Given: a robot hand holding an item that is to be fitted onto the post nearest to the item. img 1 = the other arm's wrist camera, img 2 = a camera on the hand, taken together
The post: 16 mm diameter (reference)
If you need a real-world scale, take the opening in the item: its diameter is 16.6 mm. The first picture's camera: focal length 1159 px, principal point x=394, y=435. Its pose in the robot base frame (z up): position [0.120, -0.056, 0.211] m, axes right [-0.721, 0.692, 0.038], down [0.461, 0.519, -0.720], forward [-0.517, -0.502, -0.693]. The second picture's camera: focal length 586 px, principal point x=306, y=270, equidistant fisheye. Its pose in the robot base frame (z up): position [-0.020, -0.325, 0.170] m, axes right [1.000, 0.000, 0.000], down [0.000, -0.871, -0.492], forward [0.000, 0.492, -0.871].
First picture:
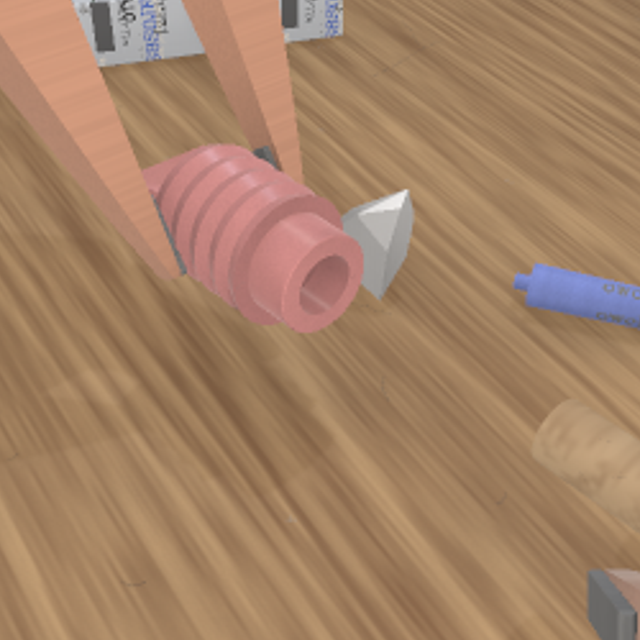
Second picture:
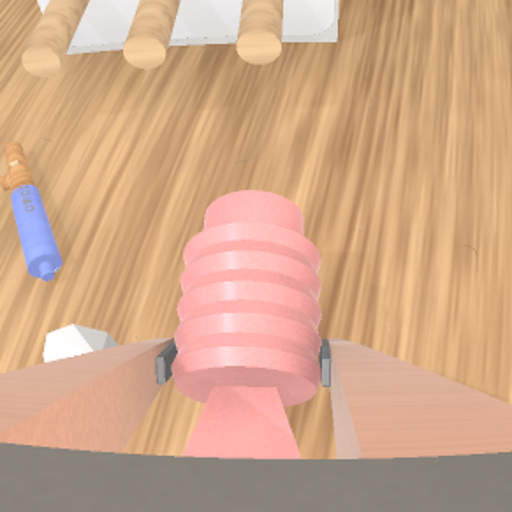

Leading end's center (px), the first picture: x=324, y=285
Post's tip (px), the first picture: x=556, y=430
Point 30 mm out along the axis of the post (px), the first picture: x=457, y=363
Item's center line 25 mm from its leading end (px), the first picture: x=261, y=241
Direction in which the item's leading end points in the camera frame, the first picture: [0.69, 0.52, -0.50]
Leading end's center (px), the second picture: x=254, y=219
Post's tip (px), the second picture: x=258, y=47
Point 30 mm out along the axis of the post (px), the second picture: x=253, y=105
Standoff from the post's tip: 7.36 cm
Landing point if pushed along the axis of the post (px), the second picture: x=265, y=50
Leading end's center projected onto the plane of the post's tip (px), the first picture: x=548, y=439

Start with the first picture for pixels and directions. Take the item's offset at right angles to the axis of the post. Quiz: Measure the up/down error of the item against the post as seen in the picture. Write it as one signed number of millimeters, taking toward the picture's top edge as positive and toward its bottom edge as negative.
-2.5 mm

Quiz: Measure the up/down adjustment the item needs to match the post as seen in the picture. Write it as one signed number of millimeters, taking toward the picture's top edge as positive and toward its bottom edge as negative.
+2.5 mm

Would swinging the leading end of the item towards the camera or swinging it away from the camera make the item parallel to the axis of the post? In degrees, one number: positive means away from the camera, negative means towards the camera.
0.0

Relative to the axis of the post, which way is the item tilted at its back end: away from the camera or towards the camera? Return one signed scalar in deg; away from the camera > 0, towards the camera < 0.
0.0
